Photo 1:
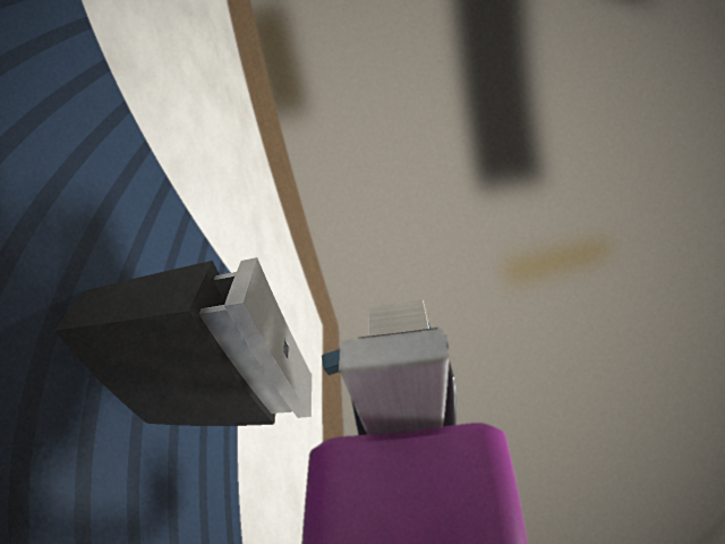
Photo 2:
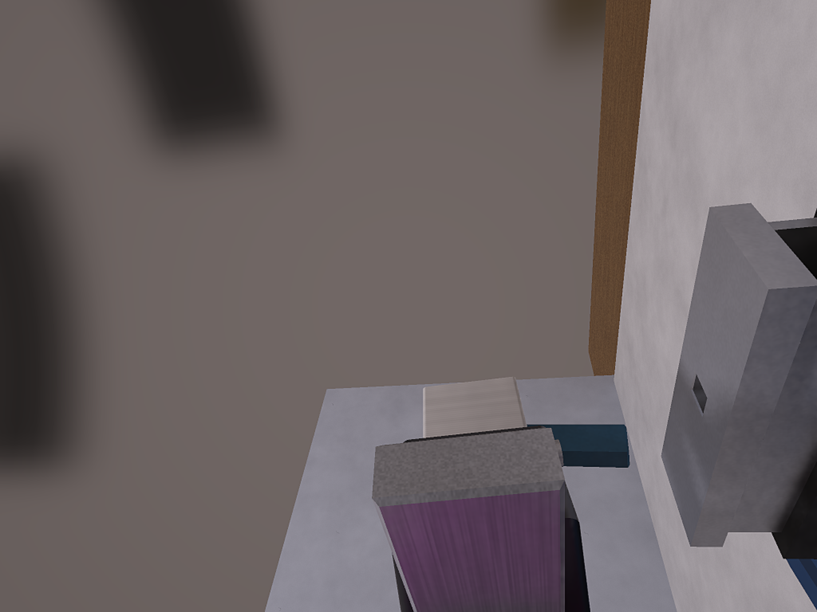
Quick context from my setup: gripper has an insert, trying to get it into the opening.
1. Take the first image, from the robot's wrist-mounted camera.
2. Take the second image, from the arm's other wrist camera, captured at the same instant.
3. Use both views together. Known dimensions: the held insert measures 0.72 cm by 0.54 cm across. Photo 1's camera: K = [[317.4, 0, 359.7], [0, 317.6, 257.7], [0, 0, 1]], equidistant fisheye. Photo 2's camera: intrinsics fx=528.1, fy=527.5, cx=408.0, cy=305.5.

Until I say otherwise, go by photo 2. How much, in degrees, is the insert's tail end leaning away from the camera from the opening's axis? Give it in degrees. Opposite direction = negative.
9
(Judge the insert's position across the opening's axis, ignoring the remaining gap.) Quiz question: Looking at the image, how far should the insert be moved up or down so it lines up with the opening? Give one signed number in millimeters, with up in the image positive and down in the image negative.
+10.6 mm
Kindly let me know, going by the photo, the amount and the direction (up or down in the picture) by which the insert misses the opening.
Down, 10.6 mm
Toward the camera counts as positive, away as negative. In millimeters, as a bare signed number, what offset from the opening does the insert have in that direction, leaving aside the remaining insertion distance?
7.3
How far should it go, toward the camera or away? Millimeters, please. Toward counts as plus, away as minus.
-7.3 mm
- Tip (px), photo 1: (324, 365)
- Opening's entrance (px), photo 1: (286, 348)
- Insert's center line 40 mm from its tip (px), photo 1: (417, 332)
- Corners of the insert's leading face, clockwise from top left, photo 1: (321, 356), (325, 362), (327, 374), (323, 368)
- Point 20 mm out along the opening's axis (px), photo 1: (329, 342)
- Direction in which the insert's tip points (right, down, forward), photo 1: [-0.94, 0.34, -0.01]
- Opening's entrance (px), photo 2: (698, 393)
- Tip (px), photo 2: (628, 445)
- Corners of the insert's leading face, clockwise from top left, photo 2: (626, 427), (629, 451), (629, 464), (627, 440)
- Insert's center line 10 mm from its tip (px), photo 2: (579, 445)
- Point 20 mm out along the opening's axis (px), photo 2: (605, 397)
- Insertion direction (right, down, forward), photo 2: [0.98, -0.08, -0.18]
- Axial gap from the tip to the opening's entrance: 17.7 mm
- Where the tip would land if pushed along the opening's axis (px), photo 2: (718, 443)
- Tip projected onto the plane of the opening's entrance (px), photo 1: (283, 370)
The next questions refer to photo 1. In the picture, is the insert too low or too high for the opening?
It's too low in the picture.
